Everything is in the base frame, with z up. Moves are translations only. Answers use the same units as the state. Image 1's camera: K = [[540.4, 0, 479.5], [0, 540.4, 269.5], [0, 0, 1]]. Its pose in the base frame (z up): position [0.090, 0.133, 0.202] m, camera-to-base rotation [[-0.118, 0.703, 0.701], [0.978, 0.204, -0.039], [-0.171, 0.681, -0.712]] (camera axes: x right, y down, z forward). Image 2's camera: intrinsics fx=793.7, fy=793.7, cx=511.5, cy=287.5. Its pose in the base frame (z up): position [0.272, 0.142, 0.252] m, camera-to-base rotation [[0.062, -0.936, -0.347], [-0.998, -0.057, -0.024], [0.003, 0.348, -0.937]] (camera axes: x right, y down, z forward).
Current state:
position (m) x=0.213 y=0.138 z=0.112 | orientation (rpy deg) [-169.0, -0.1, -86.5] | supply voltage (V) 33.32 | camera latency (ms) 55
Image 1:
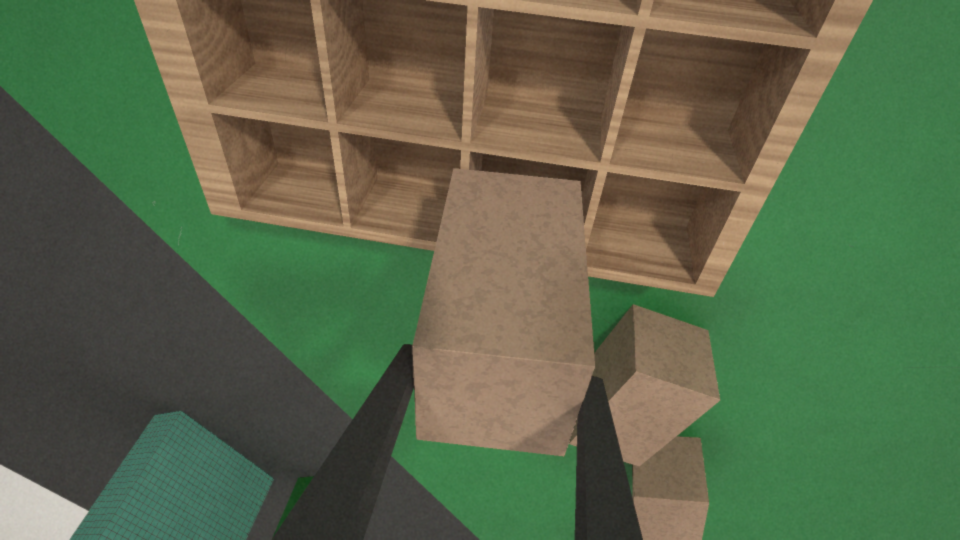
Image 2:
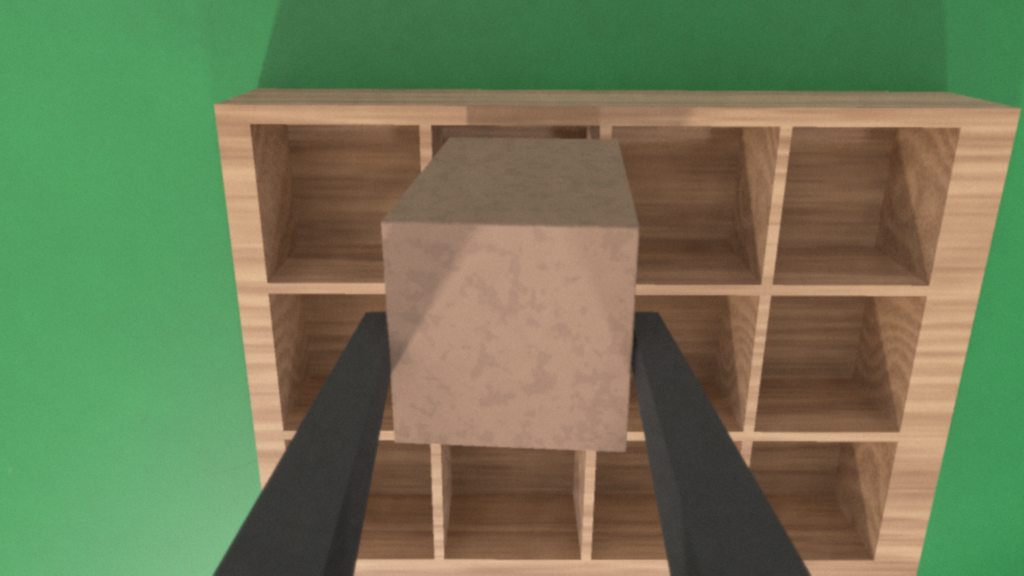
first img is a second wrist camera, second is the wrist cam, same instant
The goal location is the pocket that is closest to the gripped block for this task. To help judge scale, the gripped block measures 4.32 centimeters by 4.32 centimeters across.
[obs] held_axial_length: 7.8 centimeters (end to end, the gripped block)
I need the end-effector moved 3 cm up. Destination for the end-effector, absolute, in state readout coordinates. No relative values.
x=0.213 y=0.138 z=0.142
